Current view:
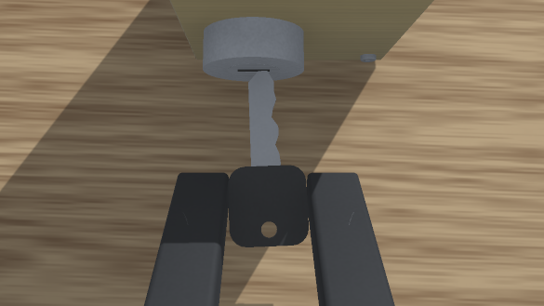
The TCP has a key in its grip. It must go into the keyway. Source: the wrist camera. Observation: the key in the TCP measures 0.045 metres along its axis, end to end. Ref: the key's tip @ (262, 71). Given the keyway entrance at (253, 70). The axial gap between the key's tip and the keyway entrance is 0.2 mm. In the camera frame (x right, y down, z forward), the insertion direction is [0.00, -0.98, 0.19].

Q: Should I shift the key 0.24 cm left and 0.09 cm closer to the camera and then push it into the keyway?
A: Not yet. Swing the key's rear end 2.2° left, pivoting on its tip. Then make that move, and push it straight in.
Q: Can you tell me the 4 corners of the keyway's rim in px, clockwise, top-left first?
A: (237, 68), (269, 69), (269, 71), (237, 71)
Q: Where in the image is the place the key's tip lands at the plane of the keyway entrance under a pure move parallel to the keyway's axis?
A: (262, 71)
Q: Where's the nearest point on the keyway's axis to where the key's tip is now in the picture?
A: (253, 71)
